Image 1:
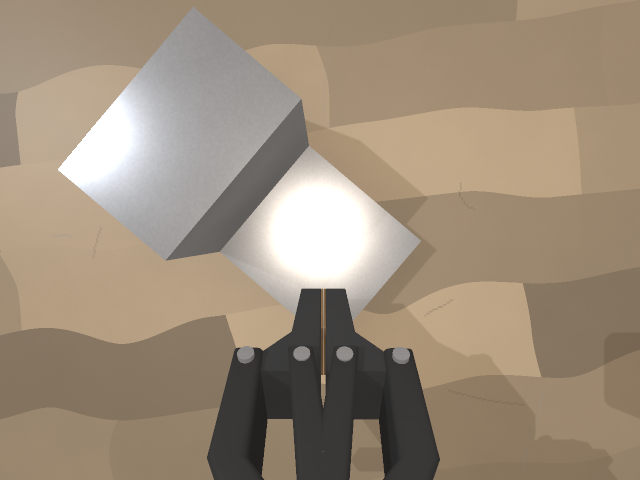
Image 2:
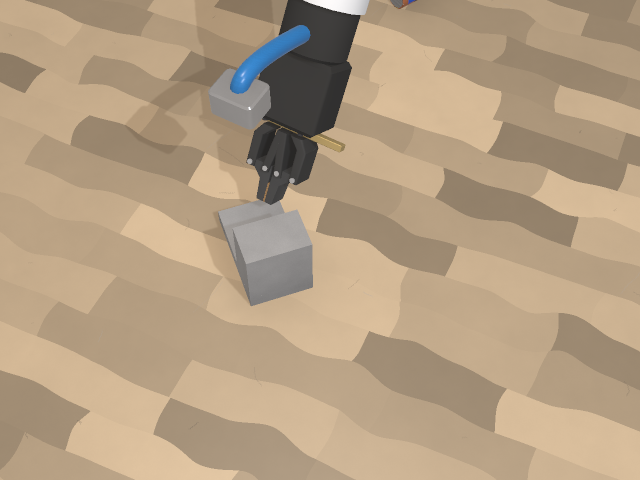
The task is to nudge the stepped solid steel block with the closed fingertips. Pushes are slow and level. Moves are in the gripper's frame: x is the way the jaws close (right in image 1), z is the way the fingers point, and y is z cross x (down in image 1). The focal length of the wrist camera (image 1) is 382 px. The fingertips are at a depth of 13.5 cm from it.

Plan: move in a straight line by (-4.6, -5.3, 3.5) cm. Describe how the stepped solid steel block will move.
It slides, and turns clockwise by about 35° (seen from above).

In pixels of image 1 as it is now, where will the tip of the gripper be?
(194, 131)
